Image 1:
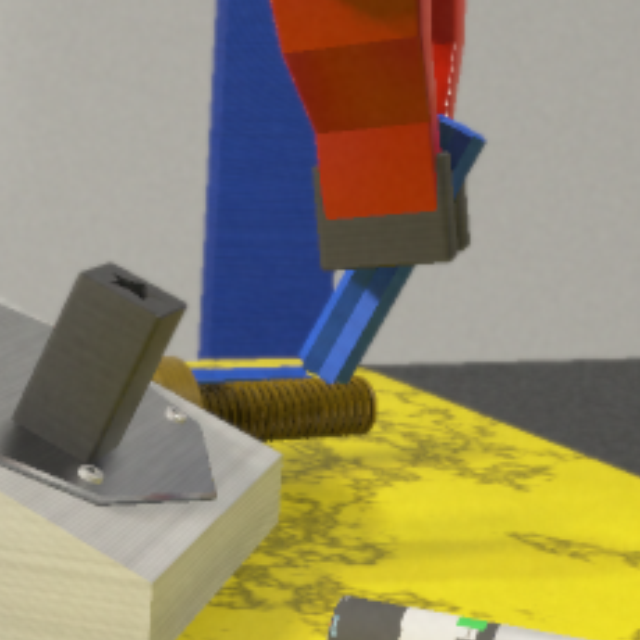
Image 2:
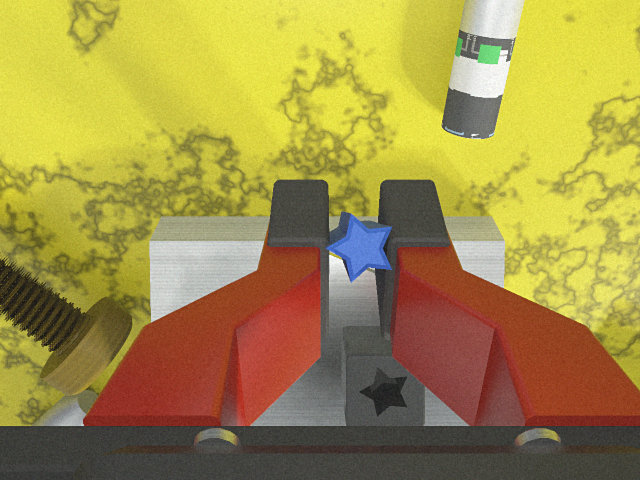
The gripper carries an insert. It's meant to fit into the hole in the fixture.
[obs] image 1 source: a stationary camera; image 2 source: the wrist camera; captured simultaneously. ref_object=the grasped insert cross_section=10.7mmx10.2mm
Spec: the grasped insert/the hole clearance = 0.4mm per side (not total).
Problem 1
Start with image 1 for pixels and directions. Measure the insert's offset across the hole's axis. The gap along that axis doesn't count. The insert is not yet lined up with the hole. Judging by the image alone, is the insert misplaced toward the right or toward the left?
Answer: Toward the right

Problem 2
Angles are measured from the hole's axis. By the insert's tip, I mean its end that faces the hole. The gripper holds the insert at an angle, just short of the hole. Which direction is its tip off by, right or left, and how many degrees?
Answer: Left, 1.5 degrees

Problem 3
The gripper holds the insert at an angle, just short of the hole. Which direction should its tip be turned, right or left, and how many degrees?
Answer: Right, 1.5 degrees

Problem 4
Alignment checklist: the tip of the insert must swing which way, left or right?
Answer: right
